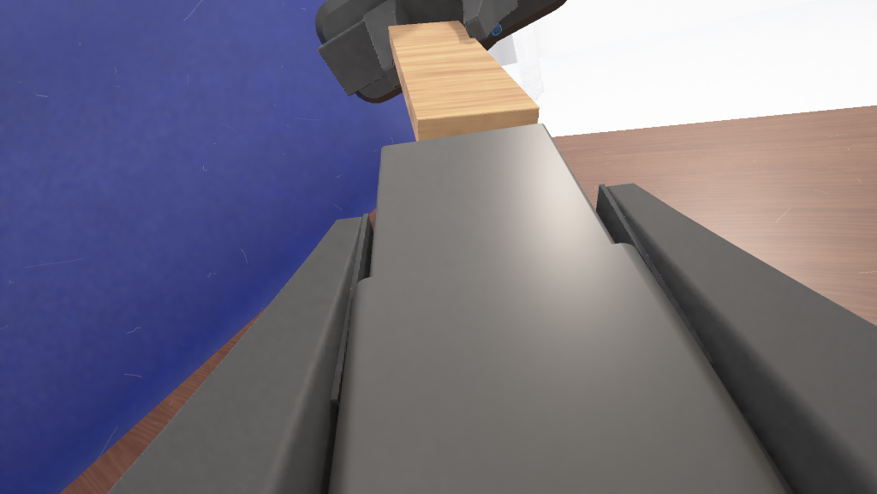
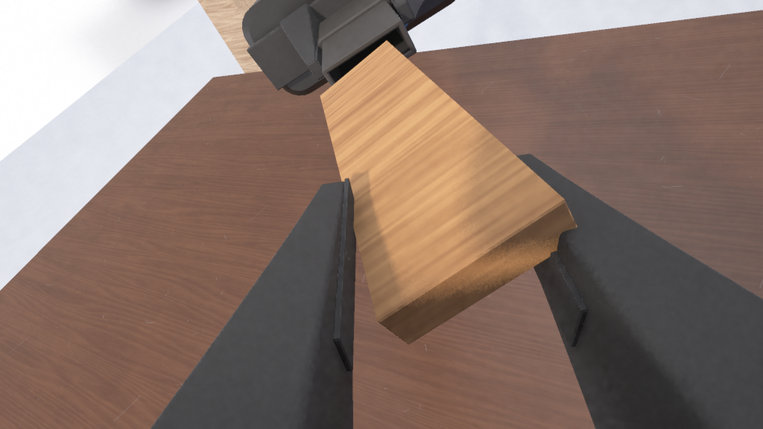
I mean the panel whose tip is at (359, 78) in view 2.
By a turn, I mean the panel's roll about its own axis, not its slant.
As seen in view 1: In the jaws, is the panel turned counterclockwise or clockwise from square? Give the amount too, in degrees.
26 degrees clockwise
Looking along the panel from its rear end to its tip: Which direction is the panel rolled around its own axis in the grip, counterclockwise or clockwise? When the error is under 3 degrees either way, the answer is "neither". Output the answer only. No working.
counterclockwise
